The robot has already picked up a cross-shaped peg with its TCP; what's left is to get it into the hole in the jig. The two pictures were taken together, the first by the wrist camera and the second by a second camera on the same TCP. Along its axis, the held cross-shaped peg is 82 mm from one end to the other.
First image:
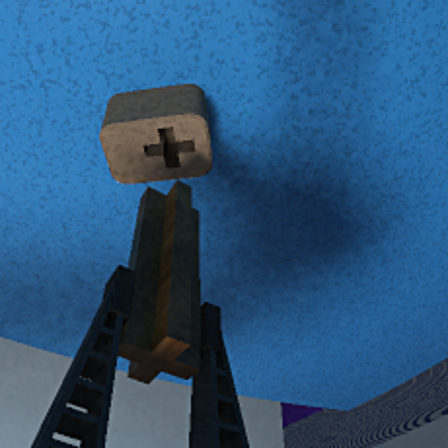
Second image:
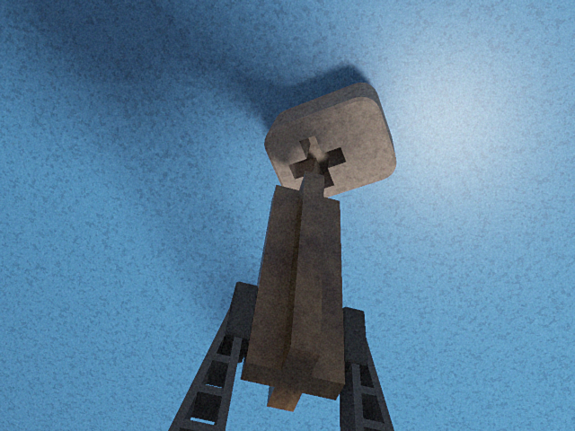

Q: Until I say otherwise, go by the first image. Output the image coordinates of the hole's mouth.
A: [169, 148]

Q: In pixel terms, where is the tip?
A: [170, 204]

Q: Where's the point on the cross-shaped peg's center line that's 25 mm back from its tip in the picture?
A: [167, 241]

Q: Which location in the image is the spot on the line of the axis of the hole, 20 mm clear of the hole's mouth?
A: [168, 174]

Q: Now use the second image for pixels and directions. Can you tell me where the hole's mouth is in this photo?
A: [317, 163]

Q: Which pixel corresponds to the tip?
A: [305, 200]

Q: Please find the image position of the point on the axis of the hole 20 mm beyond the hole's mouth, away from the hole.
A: [313, 180]

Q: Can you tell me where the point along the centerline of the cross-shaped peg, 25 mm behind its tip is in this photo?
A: [302, 240]

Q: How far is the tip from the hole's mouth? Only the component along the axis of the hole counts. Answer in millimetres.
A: 40.6 mm

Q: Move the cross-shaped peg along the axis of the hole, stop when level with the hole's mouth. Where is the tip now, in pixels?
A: [314, 163]

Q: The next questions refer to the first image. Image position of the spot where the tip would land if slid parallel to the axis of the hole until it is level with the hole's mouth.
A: [172, 148]

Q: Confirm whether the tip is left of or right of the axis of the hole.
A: Right

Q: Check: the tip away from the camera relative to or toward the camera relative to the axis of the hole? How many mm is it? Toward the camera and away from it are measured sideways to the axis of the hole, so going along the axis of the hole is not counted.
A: Away, 0.1 mm

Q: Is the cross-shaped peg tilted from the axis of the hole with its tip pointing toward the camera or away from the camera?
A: Away

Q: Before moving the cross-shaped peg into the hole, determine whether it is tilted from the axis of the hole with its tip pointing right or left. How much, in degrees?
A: Right, 1.4 deg
